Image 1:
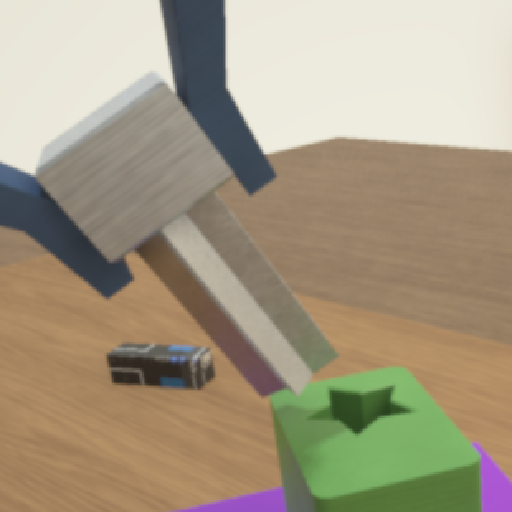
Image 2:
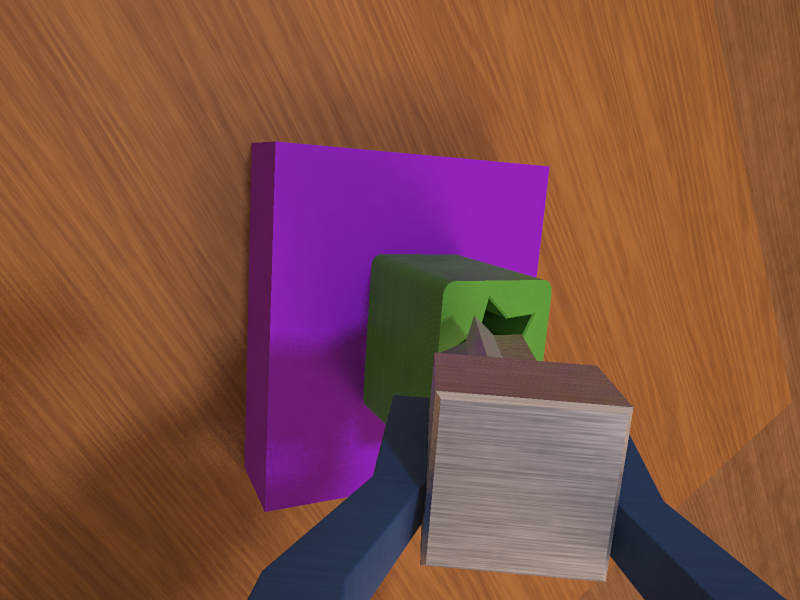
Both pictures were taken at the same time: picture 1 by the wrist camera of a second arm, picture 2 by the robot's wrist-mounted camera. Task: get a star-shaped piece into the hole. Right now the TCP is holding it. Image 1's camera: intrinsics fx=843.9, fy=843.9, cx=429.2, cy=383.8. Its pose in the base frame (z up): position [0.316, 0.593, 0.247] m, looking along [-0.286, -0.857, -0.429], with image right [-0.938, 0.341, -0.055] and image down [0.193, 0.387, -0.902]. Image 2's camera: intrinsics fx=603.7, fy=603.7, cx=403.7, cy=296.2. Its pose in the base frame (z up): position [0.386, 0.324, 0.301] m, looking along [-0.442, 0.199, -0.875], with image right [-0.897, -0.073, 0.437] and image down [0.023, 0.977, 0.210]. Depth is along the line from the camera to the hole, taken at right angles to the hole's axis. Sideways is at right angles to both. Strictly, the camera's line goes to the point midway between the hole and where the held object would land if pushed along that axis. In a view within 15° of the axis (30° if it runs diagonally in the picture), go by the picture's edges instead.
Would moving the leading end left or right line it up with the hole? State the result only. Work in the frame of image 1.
Right
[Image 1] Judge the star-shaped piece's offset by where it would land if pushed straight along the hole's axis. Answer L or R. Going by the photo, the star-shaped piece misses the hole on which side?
L
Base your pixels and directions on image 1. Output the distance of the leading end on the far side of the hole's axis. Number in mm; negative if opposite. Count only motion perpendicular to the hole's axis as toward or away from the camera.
-1.8
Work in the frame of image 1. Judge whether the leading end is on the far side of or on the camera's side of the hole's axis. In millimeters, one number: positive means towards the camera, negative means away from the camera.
1.8
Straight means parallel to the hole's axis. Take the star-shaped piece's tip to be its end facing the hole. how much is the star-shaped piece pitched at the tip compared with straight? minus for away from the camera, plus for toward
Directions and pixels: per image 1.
-6°
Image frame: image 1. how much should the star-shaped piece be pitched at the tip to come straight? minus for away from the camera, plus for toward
+6°
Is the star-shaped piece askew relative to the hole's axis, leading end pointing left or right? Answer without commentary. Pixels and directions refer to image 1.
Right
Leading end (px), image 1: [301, 369]
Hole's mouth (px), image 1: [359, 405]
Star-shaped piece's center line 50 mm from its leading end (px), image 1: [186, 226]
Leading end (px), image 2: [483, 356]
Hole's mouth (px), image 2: [497, 344]
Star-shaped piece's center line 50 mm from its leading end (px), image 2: [502, 420]
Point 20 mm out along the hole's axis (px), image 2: [534, 362]
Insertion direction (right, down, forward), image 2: [-0.44, -0.21, 0.87]
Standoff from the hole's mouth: 14.4 mm
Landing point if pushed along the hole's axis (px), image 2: [459, 343]
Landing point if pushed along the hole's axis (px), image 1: [307, 414]
